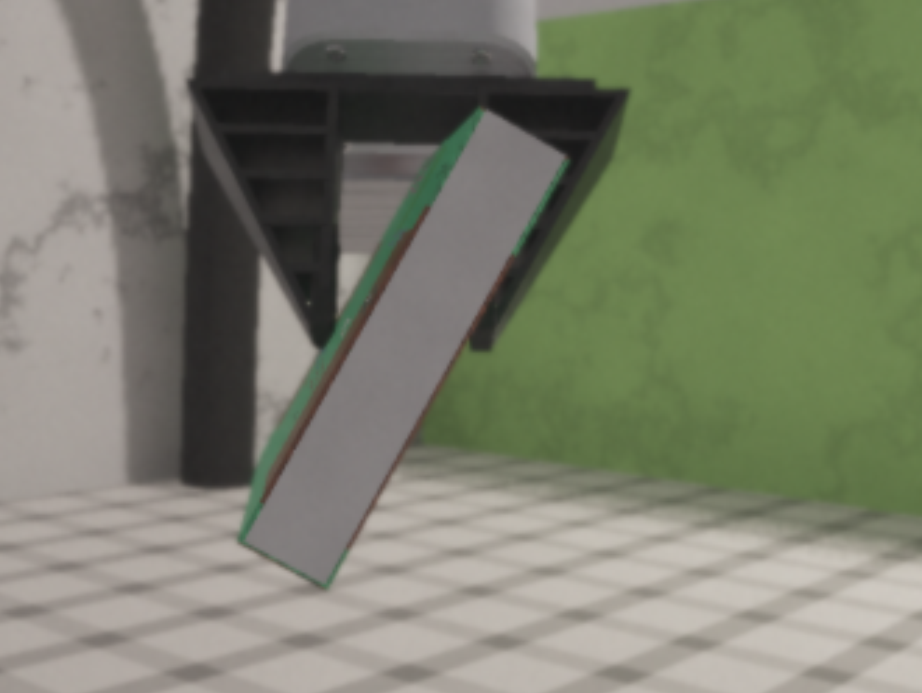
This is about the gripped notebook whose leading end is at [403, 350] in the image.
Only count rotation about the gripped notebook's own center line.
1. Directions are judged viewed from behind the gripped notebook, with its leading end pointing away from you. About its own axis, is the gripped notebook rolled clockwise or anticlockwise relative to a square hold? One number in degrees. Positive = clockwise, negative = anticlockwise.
-28
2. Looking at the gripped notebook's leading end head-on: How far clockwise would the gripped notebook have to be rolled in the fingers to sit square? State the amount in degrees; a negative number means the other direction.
-28
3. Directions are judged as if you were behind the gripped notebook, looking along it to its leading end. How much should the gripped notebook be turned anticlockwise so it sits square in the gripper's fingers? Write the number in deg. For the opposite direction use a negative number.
-28
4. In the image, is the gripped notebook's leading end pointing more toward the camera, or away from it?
Toward
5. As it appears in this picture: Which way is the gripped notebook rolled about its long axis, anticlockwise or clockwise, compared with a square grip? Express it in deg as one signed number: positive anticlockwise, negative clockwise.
-28
